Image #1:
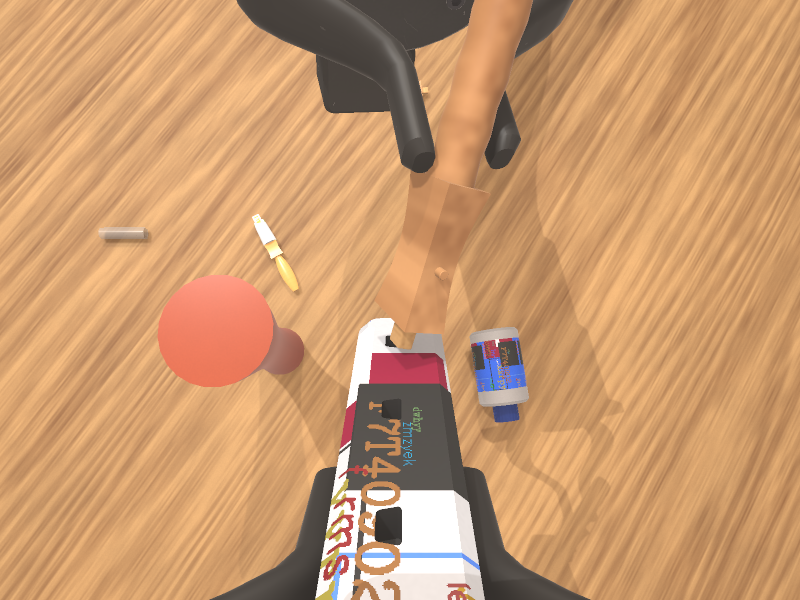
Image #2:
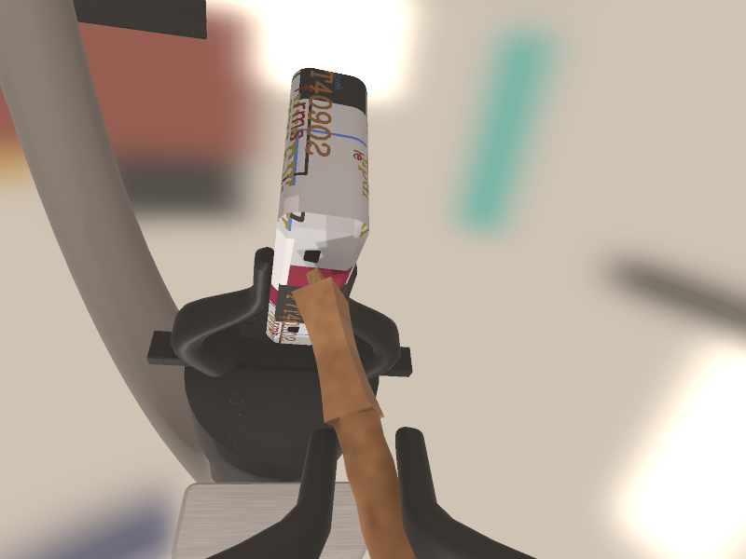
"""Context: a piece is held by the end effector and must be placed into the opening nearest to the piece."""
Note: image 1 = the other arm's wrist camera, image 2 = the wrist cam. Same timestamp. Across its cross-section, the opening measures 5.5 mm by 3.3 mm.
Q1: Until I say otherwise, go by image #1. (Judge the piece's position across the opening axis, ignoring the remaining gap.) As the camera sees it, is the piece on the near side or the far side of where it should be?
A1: the near side
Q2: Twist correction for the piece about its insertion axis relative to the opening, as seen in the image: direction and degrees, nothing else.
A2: clockwise 26°
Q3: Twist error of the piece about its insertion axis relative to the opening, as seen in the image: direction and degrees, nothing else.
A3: counterclockwise 26°
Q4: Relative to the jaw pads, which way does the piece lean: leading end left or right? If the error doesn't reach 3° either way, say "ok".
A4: left
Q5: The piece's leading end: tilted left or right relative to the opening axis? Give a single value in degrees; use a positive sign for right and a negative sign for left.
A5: -16
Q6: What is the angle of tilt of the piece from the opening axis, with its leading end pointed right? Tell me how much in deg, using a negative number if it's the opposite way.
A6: -16
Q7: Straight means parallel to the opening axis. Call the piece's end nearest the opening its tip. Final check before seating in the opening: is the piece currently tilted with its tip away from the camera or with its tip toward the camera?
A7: It is tilted with its tip 6° toward the camera.
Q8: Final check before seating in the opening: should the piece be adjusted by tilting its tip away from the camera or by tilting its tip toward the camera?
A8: It should be adjusted by tilting its tip 6° away from the camera.
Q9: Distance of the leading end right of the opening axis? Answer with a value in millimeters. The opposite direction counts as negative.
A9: 1.3
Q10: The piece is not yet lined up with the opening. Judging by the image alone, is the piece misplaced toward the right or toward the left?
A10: Toward the right
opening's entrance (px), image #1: (393, 340)
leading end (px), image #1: (399, 343)
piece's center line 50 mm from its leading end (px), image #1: (481, 74)
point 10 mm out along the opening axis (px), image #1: (392, 297)
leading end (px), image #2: (314, 274)
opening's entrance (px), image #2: (311, 256)
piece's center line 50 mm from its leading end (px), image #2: (386, 522)
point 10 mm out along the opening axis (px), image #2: (309, 298)
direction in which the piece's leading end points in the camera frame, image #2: [-0.30, -0.83, 0.46]
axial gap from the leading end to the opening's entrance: 2.0 mm
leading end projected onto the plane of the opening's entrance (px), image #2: (315, 266)
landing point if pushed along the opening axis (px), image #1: (399, 352)
